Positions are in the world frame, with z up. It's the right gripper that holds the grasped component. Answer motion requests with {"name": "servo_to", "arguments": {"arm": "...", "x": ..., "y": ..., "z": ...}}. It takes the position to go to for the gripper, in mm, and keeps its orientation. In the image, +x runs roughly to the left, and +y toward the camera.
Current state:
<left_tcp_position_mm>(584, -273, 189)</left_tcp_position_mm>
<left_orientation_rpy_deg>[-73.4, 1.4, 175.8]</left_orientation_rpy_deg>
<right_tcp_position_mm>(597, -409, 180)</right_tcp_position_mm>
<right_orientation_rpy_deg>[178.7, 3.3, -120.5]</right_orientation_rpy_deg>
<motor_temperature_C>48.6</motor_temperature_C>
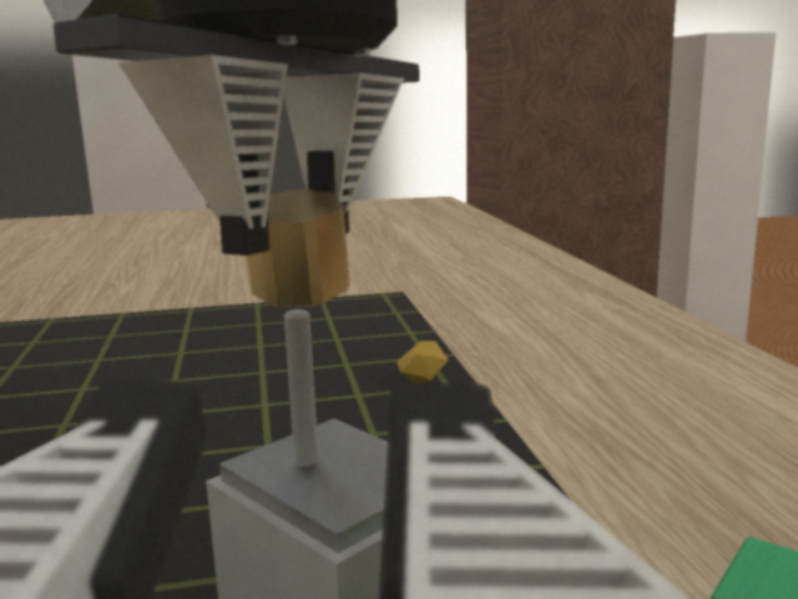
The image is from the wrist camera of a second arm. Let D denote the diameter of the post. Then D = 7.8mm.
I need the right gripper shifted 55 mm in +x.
{"name": "servo_to", "arguments": {"arm": "right", "x": 652, "y": -409, "z": 180}}
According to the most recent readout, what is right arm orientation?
[178.7, 3.3, -120.5]
